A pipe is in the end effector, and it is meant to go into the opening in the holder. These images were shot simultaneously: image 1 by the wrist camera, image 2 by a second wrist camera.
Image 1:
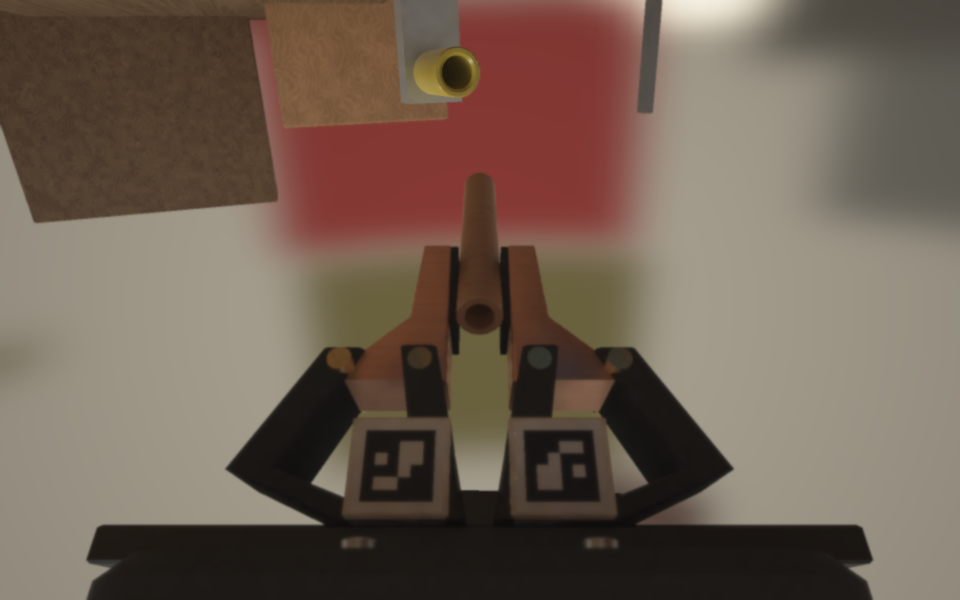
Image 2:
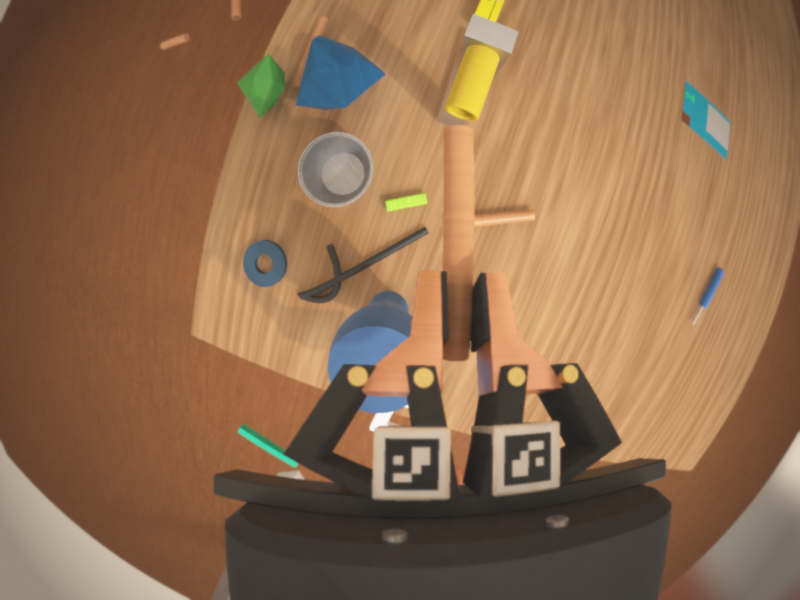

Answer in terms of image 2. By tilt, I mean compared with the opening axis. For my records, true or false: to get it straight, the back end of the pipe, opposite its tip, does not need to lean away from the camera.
False
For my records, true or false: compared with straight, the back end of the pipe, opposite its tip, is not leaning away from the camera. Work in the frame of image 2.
True
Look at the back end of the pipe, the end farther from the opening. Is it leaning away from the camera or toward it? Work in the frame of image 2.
Toward it
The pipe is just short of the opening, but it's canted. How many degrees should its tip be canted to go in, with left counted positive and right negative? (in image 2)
-19°
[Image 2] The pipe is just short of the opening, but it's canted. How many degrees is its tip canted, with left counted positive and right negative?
+19°
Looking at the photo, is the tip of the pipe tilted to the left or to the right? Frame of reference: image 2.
To the left.
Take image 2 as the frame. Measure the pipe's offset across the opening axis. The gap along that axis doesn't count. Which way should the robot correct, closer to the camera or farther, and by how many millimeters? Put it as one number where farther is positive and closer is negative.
+32 mm
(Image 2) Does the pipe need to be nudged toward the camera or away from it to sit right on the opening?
Away from it
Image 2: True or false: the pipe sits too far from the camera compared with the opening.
False
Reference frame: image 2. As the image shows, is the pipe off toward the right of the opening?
Yes
